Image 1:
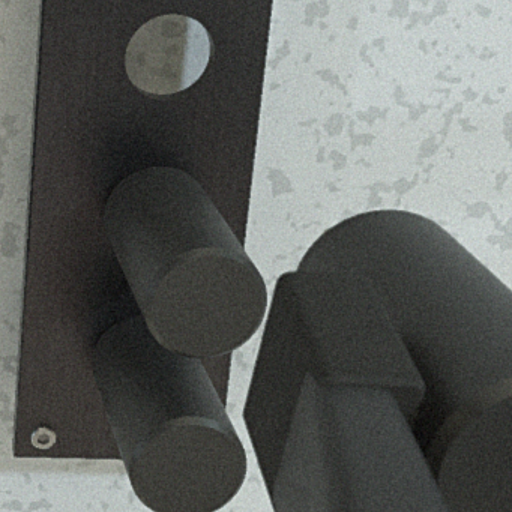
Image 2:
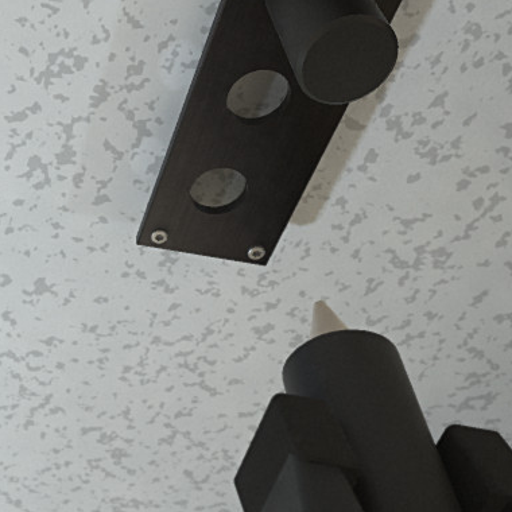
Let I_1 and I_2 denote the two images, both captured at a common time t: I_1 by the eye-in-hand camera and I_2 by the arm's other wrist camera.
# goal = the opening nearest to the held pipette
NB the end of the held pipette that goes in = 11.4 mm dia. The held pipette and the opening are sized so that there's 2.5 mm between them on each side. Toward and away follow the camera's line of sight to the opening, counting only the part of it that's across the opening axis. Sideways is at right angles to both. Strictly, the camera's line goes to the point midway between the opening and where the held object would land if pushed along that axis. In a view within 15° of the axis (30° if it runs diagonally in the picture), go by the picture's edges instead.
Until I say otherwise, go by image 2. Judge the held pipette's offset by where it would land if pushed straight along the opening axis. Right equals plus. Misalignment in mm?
-2 mm

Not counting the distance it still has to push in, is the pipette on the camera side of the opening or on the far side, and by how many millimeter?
On the camera side, 2 mm.

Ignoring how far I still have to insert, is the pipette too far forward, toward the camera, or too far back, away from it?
It's too far forward.

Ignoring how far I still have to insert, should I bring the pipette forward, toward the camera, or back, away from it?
I should bring it back.
